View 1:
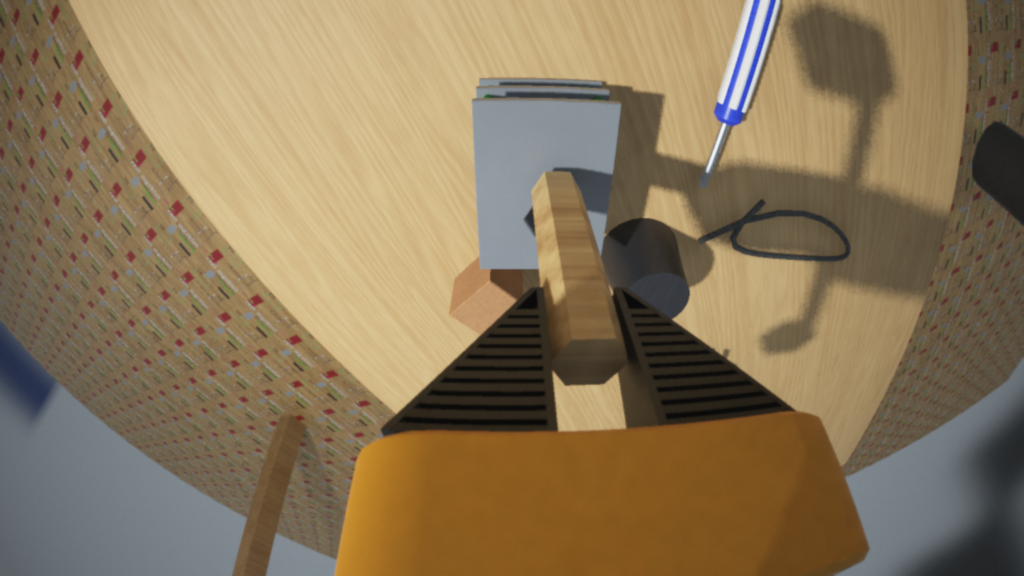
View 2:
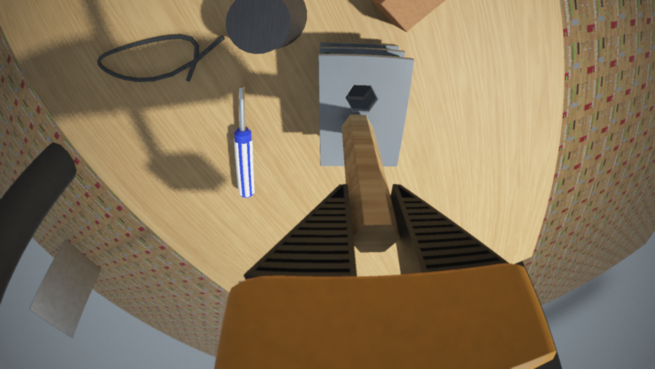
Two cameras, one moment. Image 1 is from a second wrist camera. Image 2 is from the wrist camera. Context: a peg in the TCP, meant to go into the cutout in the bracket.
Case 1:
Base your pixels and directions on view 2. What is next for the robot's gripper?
Shift the peg 6.9 mm right and 17.0 mm toward the camera. Then guide it straight in.
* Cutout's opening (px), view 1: (548, 219)
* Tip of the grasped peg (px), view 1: (556, 191)
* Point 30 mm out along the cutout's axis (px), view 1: (553, 257)
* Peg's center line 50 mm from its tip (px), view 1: (570, 260)
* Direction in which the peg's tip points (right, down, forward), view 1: [-0.01, -0.65, 0.76]
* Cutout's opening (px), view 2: (361, 98)
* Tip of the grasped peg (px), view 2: (357, 126)
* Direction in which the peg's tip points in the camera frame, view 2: [0.01, -0.65, 0.76]
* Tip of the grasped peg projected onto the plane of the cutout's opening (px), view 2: (356, 122)
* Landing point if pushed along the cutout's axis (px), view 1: (554, 184)

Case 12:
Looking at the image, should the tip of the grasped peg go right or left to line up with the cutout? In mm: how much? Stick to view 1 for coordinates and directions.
Left, 5.7 mm

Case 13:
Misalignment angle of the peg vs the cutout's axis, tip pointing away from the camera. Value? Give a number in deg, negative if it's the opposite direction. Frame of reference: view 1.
0.1
